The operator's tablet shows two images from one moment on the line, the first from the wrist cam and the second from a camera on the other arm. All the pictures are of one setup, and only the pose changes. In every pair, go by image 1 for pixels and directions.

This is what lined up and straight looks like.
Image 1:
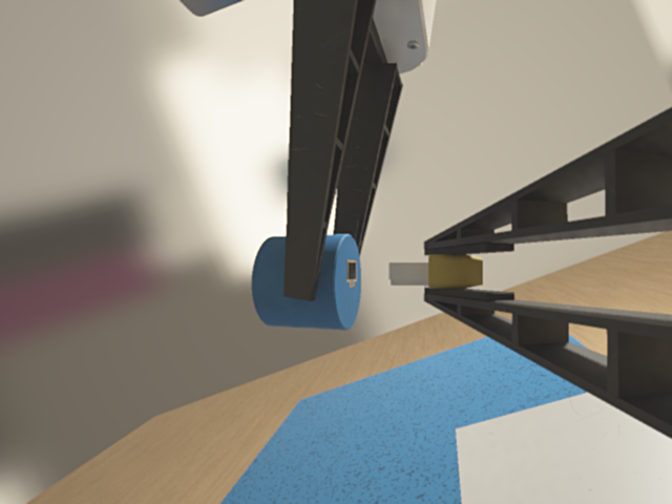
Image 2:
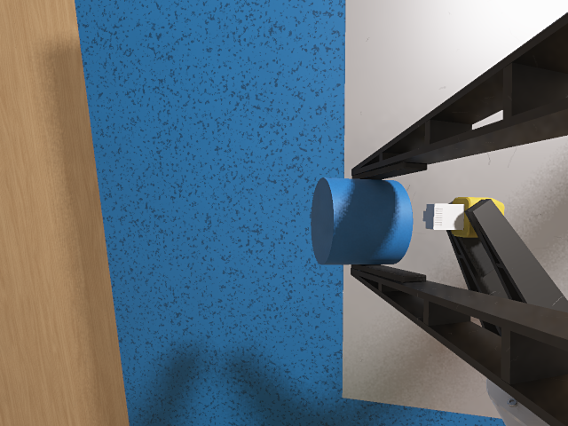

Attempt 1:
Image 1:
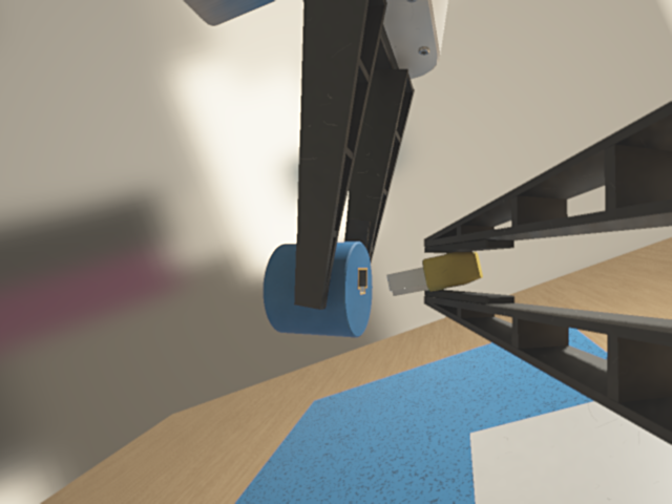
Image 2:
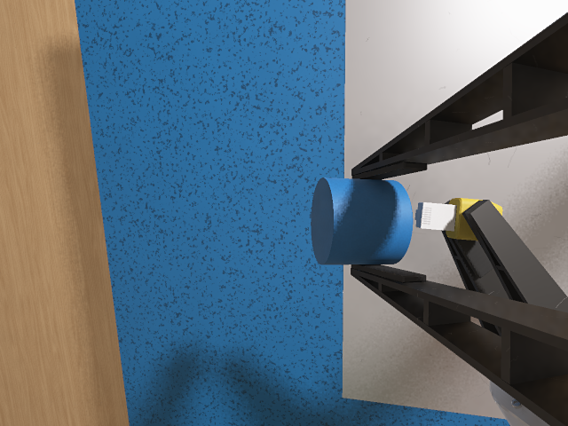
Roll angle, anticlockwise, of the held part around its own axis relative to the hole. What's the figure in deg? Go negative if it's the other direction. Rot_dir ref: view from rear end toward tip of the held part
0

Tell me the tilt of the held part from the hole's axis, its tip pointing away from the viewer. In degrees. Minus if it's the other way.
4

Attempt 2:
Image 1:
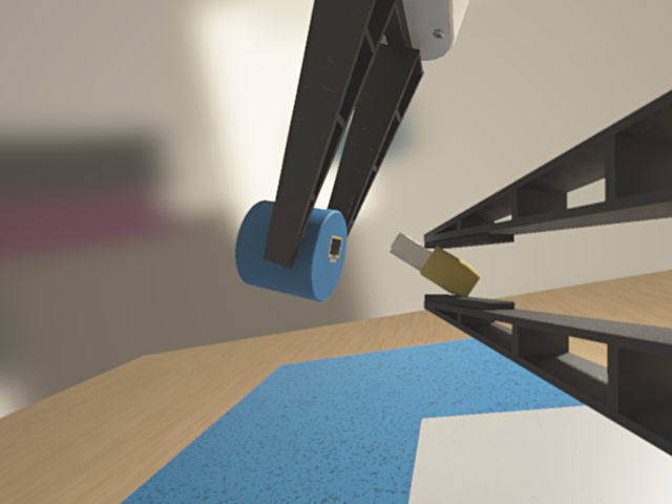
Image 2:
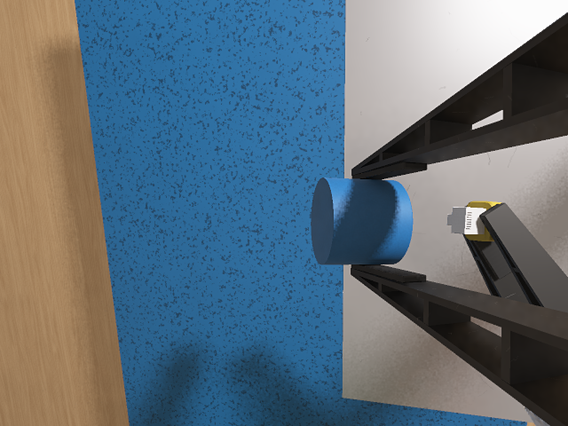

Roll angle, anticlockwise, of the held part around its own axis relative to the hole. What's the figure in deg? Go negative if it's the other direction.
0

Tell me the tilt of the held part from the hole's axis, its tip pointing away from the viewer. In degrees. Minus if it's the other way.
2

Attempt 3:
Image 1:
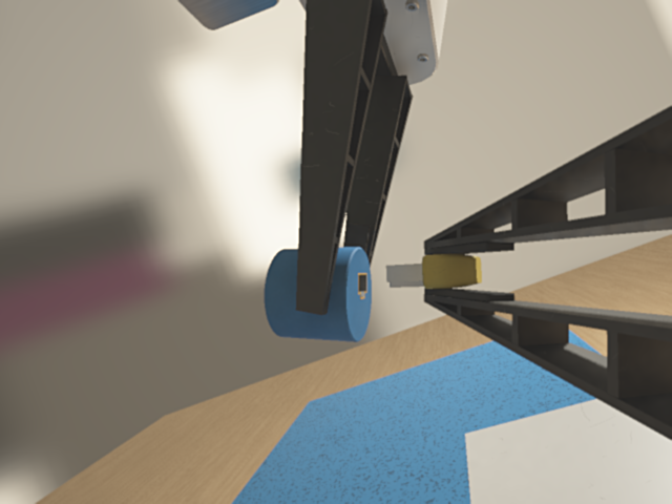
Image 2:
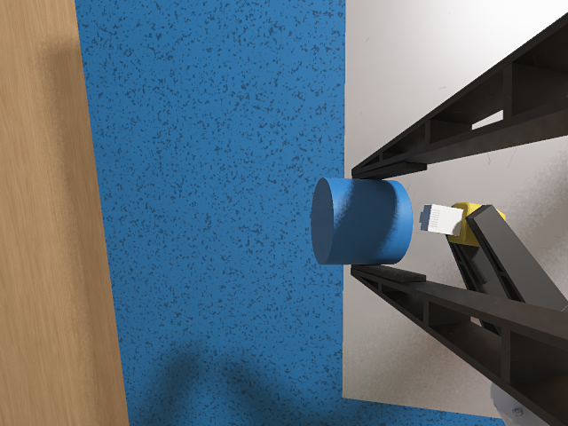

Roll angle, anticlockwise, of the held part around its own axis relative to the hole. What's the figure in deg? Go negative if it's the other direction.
-1

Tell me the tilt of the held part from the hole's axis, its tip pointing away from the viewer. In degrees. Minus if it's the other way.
8
